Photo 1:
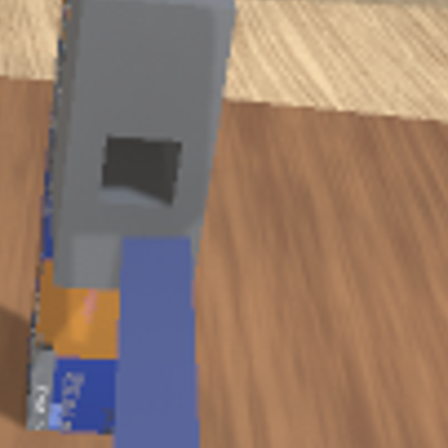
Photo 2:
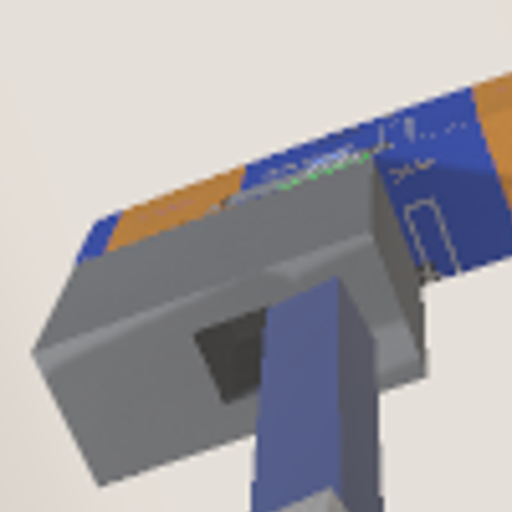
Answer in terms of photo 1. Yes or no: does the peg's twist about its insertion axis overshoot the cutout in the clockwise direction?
No
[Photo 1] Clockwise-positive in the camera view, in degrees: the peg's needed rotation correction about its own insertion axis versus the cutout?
6°
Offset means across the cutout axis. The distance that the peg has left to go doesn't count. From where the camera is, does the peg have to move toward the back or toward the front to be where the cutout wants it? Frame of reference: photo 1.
front
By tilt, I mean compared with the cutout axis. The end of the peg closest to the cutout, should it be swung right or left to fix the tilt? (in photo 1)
It should be swung left.
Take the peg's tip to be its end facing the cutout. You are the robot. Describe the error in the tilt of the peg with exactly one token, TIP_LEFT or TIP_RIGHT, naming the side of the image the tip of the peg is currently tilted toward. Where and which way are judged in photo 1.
TIP_RIGHT
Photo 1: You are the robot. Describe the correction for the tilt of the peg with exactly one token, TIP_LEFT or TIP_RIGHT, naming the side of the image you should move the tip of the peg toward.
TIP_LEFT
